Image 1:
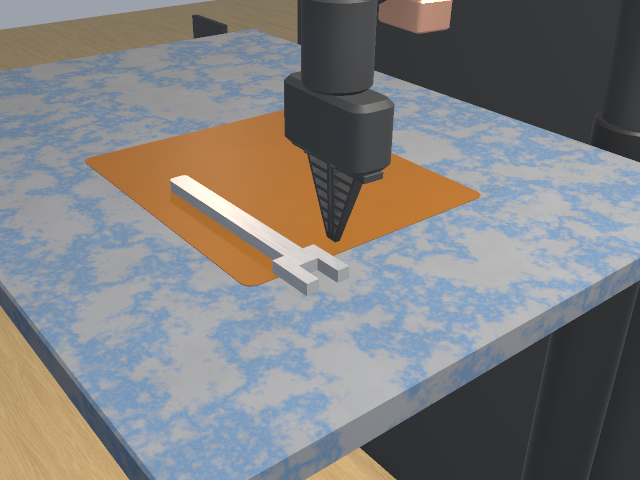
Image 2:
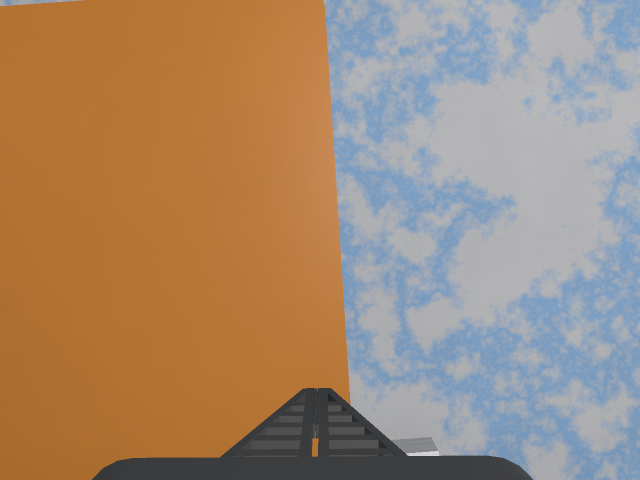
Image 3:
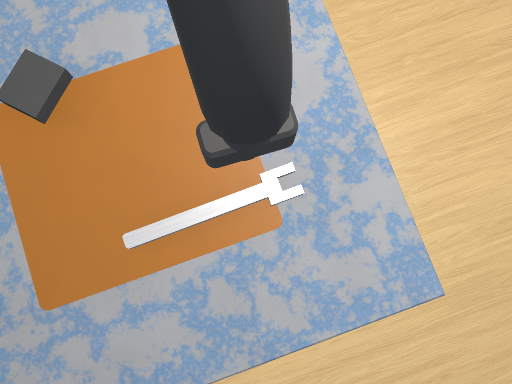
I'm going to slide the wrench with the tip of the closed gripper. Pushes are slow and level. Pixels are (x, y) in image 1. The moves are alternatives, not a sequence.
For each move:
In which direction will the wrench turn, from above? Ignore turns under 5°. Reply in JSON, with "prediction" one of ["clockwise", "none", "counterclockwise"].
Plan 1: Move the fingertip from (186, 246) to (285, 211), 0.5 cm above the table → {"prediction": "clockwise"}
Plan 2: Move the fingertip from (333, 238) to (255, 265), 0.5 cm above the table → {"prediction": "clockwise"}
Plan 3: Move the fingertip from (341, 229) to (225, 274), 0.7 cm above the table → {"prediction": "clockwise"}
